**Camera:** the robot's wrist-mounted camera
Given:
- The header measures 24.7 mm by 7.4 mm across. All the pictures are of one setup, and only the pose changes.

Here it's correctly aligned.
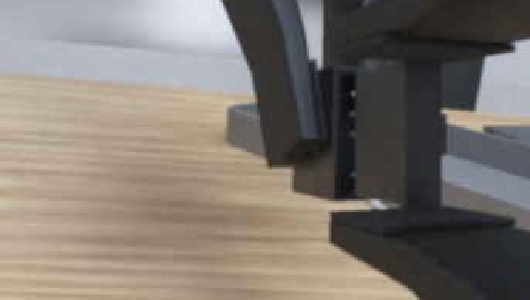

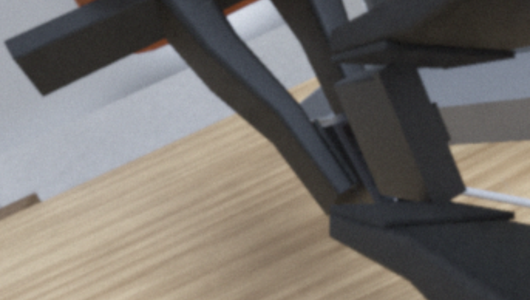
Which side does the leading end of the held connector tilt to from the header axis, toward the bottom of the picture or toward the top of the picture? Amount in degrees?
up, 5°
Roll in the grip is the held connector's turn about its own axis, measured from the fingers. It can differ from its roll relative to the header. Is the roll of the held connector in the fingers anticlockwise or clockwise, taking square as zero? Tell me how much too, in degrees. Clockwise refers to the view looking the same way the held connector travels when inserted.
anticlockwise, 26°
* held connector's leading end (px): (370, 133)
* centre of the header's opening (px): (380, 167)
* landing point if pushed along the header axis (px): (344, 138)

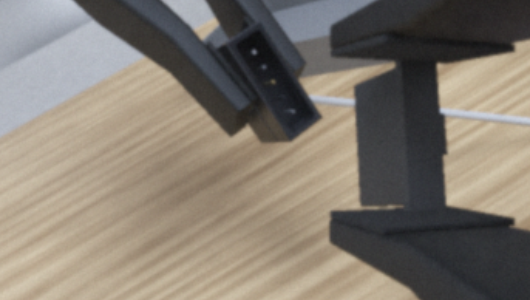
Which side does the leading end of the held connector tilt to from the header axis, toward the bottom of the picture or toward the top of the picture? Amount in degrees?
down, 6°
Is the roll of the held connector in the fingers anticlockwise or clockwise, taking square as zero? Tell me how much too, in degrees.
0°
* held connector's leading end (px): (371, 145)
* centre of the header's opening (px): (276, 81)
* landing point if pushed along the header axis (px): (314, 145)

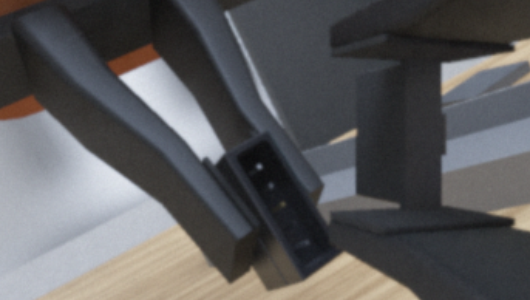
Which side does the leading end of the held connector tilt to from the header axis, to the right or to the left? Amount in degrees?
left, 4°
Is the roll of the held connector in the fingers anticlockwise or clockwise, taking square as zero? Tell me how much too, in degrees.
0°
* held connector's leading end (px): (370, 134)
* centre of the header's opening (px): (285, 202)
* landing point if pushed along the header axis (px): (362, 140)

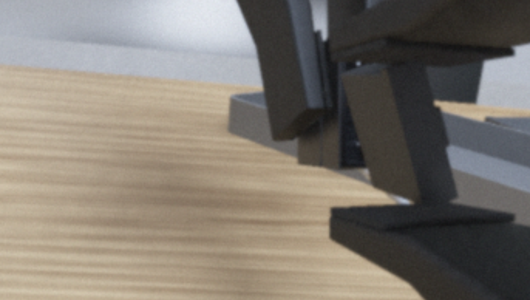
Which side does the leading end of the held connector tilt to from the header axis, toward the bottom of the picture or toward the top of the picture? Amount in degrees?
up, 5°
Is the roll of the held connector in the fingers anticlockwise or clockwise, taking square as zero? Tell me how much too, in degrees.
anticlockwise, 20°
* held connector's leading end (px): (370, 126)
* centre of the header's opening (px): (361, 103)
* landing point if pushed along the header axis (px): (356, 127)

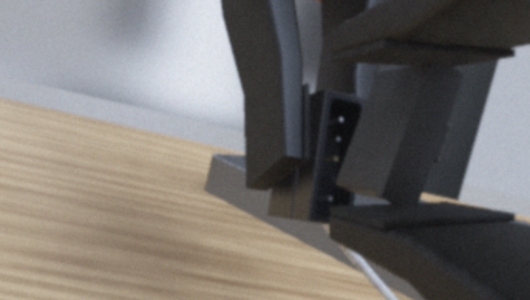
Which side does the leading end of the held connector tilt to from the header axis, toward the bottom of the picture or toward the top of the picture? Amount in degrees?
up, 4°
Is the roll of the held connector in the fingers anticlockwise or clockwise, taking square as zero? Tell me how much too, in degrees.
clockwise, 23°
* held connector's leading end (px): (370, 133)
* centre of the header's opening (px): (339, 158)
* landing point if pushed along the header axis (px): (348, 136)
